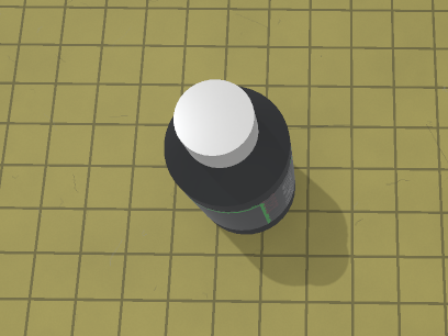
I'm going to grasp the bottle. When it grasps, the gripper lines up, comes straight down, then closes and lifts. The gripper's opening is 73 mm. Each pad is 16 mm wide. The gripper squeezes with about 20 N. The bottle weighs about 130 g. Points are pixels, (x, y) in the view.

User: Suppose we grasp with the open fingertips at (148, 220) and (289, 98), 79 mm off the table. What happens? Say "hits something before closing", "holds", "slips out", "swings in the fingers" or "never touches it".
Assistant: holds
